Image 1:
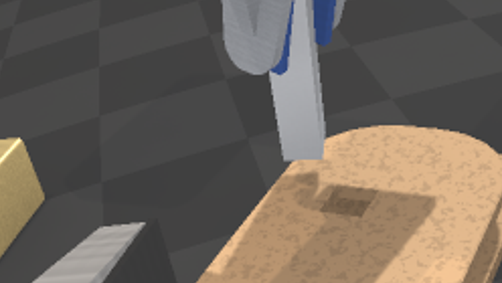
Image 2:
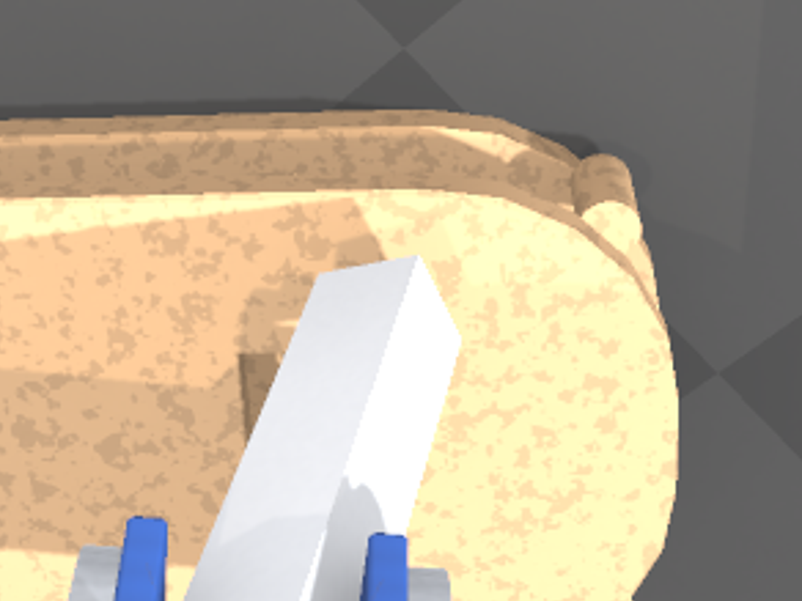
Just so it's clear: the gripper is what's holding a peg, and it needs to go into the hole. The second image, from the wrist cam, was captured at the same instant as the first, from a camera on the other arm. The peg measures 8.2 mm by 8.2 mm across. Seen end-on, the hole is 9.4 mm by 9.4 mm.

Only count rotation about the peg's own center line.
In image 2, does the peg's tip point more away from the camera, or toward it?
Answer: Away

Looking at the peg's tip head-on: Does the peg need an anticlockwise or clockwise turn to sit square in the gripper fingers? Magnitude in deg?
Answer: Anticlockwise, 29 degrees

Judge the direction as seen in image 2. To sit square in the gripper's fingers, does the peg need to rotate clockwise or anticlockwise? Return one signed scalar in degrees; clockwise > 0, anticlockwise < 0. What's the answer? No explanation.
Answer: 29

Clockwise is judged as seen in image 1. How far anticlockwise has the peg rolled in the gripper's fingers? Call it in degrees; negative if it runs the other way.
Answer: 29
